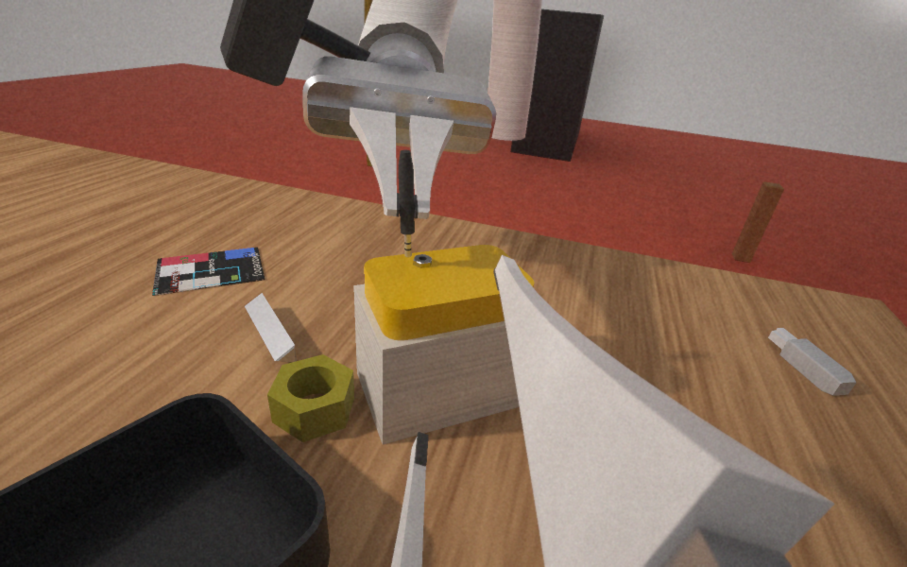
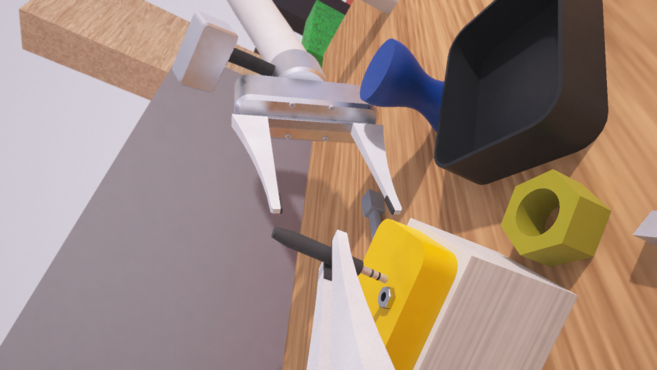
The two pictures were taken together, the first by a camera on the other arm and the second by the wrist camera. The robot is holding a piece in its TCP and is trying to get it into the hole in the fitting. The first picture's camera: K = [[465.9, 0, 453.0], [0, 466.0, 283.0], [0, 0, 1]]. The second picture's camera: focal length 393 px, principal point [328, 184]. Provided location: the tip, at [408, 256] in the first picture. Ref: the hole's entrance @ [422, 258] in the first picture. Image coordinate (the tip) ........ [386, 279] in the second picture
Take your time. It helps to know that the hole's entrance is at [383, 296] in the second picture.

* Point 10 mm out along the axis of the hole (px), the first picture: [423, 240]
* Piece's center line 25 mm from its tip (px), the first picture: [407, 211]
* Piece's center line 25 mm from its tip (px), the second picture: [336, 258]
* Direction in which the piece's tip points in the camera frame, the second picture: [0.87, 0.42, 0.27]
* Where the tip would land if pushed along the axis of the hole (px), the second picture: [390, 281]
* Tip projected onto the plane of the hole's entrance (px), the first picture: [408, 259]

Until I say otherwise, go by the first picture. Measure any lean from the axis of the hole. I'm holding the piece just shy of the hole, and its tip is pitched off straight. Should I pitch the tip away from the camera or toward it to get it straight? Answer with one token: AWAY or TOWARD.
TOWARD

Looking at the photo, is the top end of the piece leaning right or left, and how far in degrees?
Left, 3°

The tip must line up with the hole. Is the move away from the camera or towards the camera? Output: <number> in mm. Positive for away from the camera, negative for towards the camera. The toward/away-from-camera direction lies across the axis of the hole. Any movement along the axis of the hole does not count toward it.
2.3

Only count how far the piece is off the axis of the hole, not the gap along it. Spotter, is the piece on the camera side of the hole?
Yes

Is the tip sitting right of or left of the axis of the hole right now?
Left

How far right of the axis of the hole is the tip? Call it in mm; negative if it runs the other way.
-7.4

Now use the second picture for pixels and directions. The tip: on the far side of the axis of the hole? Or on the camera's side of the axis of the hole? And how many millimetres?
2.7 mm to the camera's side

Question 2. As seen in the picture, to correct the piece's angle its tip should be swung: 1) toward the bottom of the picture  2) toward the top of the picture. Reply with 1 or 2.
2

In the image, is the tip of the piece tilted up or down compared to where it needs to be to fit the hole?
down
